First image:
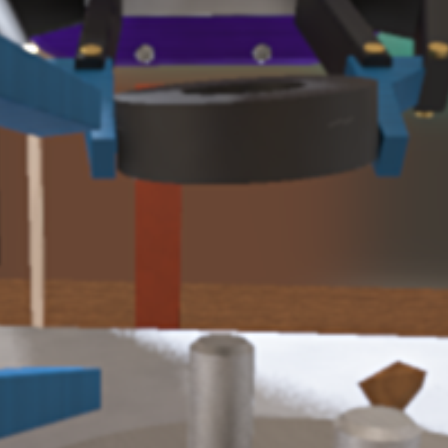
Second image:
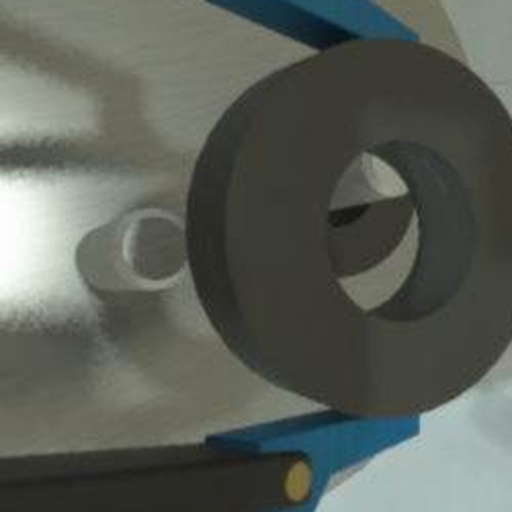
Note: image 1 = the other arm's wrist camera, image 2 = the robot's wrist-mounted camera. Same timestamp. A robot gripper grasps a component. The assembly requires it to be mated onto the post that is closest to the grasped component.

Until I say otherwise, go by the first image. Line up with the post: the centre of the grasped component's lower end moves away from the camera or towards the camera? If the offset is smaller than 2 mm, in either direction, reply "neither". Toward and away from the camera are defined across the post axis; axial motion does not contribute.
away
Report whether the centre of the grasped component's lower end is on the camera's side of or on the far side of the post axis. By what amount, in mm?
20.0 mm to the camera's side
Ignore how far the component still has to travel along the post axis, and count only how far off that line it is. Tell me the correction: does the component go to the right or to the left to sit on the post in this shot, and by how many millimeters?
To the left, 4.0 millimeters
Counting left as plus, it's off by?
-4.0 mm
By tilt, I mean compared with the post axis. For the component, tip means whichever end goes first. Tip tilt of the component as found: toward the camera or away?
As found, the tip is tilted 4° away from the camera.
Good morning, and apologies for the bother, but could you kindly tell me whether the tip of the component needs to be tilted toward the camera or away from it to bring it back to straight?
Toward
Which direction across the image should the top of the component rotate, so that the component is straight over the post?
Right
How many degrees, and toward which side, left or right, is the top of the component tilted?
3 degrees, left
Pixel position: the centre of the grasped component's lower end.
(244, 161)
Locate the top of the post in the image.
(222, 339)
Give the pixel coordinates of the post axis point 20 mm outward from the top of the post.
(224, 261)
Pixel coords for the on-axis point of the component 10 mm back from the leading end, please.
(243, 115)
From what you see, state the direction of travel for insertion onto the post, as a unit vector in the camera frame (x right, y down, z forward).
[0.01, 0.97, 0.26]
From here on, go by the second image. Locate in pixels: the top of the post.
(156, 248)
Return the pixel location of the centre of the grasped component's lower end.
(352, 232)
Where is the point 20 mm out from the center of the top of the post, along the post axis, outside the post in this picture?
(183, 242)
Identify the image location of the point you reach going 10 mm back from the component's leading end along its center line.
(385, 232)
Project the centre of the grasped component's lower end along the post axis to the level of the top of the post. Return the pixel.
(253, 246)
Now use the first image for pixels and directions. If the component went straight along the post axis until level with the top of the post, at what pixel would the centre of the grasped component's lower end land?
(238, 363)
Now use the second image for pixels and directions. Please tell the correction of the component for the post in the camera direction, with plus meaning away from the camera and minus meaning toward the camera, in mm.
-20.2 mm
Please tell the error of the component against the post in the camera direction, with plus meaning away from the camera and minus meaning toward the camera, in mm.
+20.2 mm
